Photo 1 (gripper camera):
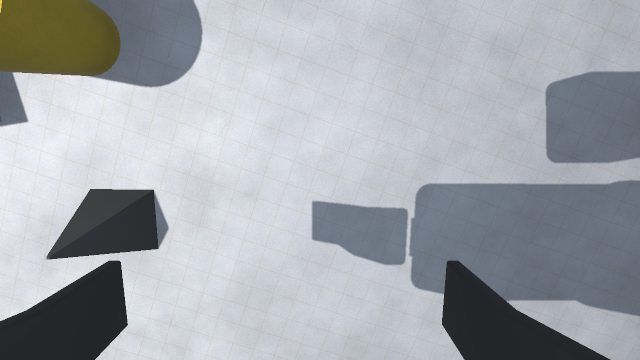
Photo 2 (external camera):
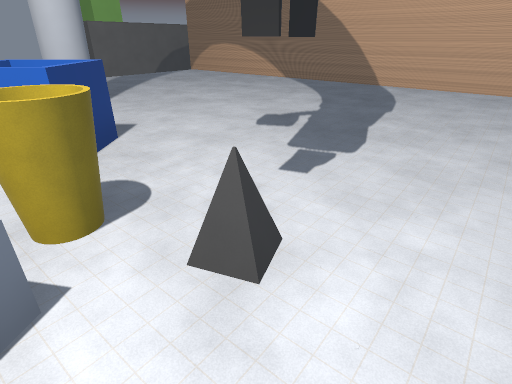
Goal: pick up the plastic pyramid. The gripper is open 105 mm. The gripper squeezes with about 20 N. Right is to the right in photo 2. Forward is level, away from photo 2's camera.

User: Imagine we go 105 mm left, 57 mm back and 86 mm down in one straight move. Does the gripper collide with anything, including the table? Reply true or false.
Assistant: true
